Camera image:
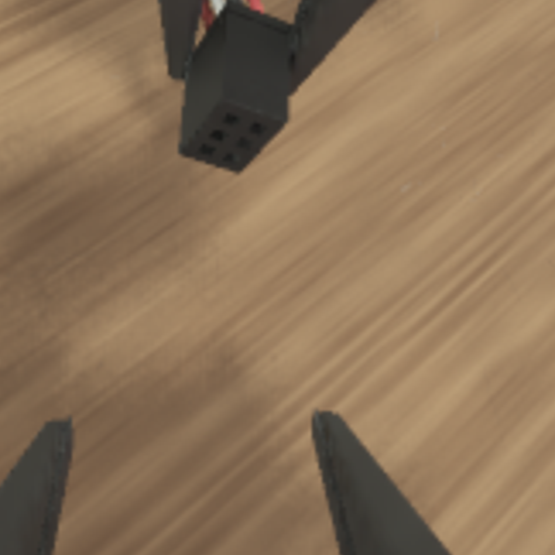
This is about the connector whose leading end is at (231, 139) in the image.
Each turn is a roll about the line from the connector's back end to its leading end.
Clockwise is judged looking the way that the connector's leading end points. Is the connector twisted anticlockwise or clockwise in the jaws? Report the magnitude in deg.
Anticlockwise, 16°
